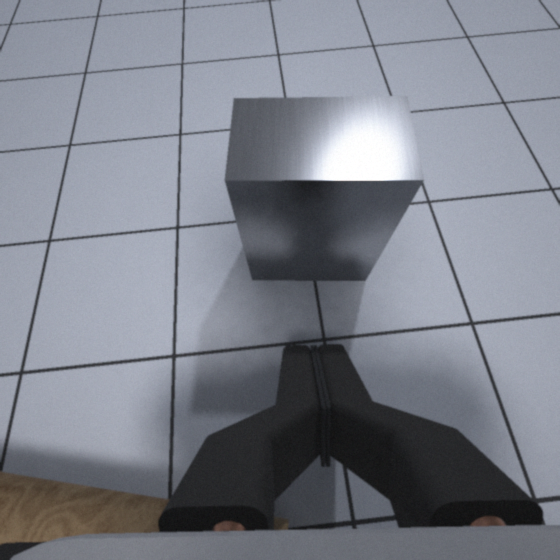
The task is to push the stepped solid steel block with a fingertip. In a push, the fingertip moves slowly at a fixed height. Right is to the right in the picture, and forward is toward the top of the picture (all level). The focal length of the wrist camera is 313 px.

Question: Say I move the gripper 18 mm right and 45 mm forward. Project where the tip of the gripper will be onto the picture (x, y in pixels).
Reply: (355, 247)

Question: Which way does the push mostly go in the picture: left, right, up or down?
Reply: up

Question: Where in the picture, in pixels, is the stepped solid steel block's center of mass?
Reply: (311, 195)

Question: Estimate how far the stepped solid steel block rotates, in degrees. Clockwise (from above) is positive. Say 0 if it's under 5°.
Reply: -16
